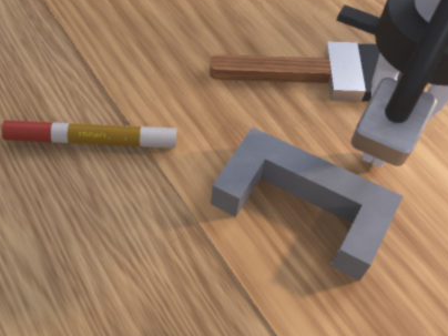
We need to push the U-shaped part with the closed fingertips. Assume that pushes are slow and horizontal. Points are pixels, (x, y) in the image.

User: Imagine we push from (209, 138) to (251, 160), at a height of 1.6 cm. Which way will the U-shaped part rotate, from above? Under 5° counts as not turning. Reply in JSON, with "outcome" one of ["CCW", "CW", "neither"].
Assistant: {"outcome": "neither"}
